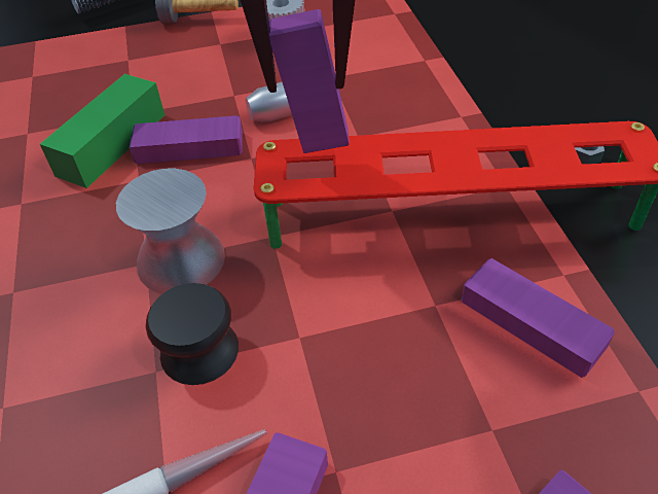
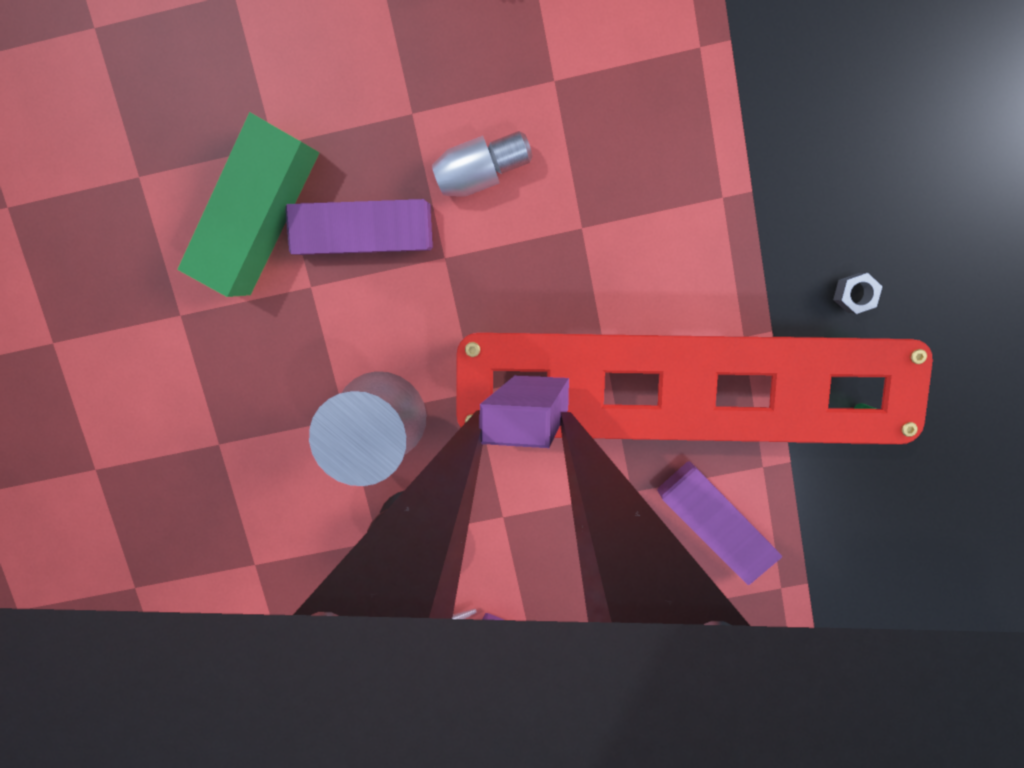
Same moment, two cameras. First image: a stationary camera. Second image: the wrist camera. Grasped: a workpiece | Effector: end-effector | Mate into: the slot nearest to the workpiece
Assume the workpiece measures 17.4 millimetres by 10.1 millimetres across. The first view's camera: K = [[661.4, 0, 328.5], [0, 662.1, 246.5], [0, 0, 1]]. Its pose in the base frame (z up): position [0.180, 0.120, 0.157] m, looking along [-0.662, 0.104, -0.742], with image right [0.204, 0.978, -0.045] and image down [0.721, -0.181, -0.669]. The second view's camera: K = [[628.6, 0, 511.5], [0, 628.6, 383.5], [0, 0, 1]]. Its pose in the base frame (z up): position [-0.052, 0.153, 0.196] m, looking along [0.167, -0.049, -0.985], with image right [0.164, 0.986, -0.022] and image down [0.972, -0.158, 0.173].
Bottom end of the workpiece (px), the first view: [326, 142]
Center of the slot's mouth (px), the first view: [309, 167]
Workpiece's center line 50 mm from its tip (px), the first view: [294, 22]
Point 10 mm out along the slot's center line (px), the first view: [307, 147]
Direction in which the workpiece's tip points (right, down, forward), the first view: [0.20, 0.66, 0.72]
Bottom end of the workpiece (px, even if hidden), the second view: [541, 391]
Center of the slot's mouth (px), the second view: [520, 388]
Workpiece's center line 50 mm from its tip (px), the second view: [514, 426]
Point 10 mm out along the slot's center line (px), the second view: [519, 393]
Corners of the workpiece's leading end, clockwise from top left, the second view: [518, 378], [566, 380], [565, 405], [517, 403]
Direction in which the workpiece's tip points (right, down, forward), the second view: [0.18, -0.16, 0.97]
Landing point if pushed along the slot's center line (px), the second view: [540, 385]
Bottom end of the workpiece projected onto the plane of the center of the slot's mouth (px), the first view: [327, 164]
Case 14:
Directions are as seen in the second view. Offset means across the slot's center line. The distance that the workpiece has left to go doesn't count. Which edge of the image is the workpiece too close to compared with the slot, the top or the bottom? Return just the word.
top
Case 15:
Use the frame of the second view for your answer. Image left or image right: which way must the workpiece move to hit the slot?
Image left
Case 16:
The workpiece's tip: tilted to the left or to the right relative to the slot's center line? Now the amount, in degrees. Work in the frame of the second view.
Right, 9.1°
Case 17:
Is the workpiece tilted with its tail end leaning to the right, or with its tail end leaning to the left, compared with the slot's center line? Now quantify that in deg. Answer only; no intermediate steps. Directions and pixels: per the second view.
Left, 9.1°
